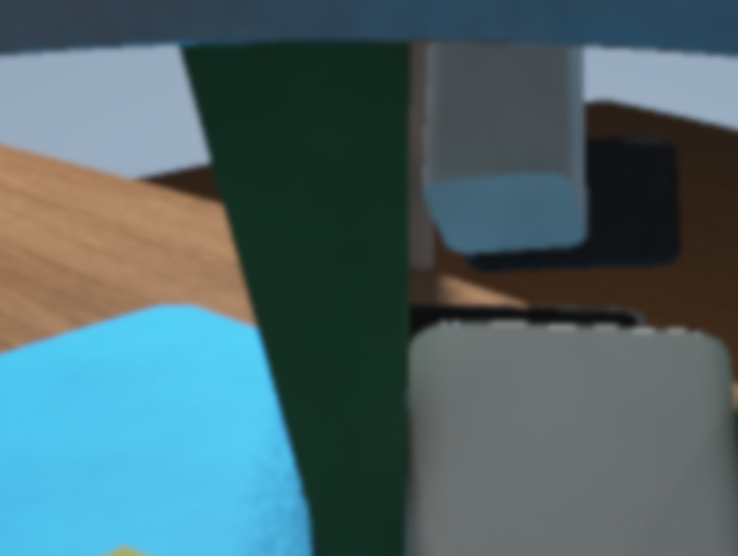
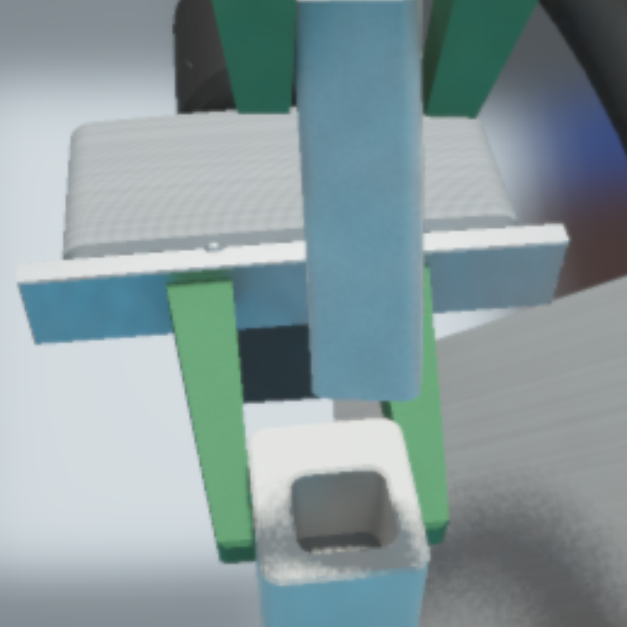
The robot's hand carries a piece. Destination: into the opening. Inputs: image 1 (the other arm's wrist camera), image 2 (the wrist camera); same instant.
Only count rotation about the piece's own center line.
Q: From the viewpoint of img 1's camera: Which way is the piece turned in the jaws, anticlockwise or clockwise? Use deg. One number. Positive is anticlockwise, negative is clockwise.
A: 10

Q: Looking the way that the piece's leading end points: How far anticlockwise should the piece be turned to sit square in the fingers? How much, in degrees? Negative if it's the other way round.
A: 10

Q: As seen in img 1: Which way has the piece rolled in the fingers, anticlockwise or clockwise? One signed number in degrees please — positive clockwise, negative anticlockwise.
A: -10
